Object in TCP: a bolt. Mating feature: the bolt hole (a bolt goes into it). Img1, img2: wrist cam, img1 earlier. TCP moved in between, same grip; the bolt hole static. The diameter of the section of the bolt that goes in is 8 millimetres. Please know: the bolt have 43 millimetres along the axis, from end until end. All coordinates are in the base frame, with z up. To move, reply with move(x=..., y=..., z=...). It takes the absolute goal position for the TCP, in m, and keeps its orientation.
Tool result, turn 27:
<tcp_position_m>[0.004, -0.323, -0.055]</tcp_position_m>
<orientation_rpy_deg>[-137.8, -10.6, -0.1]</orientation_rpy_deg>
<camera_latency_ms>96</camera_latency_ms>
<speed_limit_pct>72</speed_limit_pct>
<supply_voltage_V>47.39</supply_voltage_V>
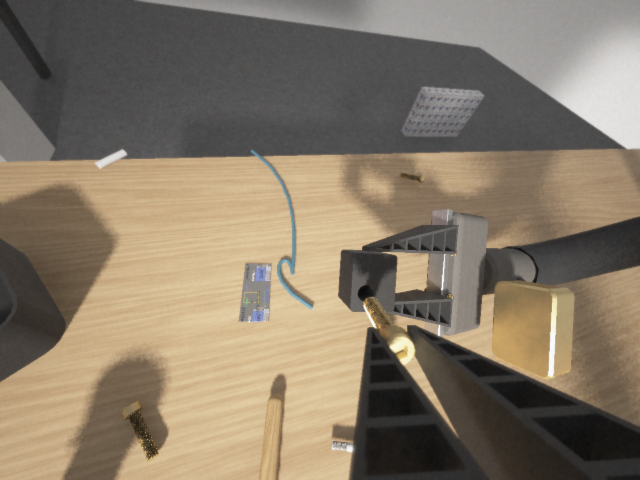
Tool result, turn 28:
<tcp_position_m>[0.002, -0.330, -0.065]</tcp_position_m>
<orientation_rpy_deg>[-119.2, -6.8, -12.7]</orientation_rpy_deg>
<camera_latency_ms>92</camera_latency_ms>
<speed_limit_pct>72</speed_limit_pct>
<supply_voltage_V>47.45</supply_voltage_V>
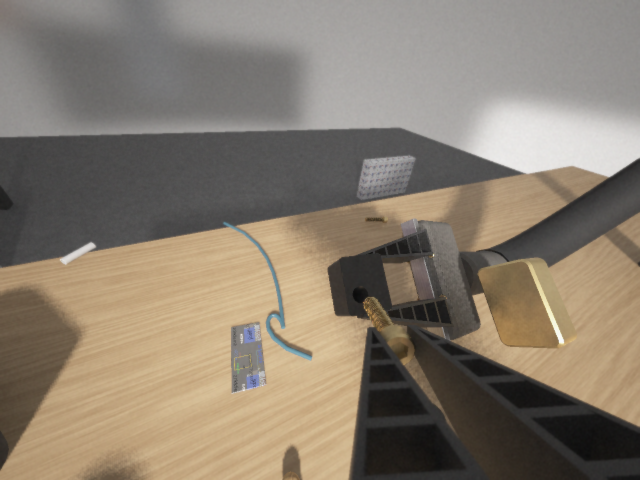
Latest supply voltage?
47.45 V
